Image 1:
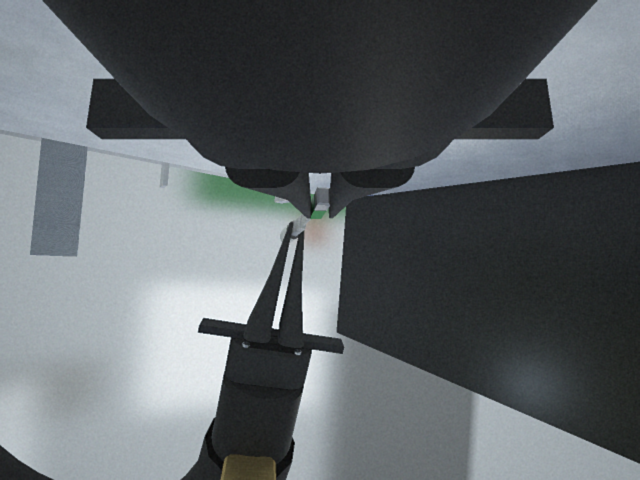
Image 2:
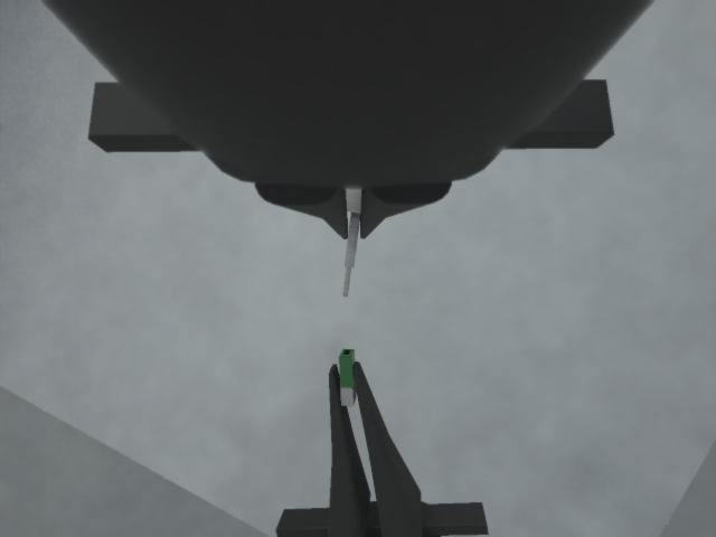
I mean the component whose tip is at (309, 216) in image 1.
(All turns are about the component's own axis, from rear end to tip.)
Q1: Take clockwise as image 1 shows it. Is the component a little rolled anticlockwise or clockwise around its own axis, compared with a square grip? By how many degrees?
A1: 0°
